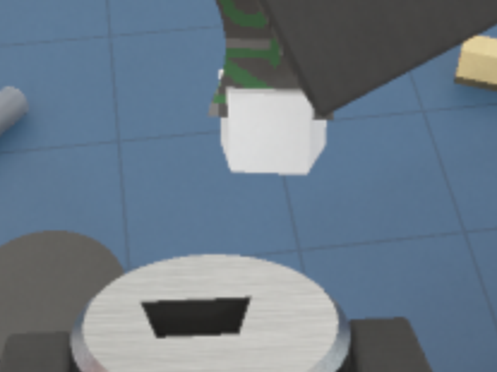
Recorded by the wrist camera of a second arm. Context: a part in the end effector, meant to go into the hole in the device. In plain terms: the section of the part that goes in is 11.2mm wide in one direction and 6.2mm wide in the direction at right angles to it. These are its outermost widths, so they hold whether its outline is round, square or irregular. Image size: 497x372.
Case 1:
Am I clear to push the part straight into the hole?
No. Tilt the part's tail end 2° away from the camera, pivoting on its leading end. Roll it 9° counterclockwise, as seen from its tail end. Move the part 8 mm left and 1 mm toward the camera. Then push it straight in.
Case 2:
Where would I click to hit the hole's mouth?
x=196, y=317
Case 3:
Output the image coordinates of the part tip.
x=270, y=160
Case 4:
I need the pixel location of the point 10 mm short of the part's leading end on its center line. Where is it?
x=271, y=70
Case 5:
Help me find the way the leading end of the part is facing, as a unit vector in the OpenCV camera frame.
[0.01, 0.88, 0.48]
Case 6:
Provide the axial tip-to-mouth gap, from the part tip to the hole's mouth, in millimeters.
19 mm
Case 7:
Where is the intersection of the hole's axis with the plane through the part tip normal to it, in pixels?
x=192, y=163
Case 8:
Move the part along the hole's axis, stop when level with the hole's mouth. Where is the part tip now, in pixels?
x=269, y=312
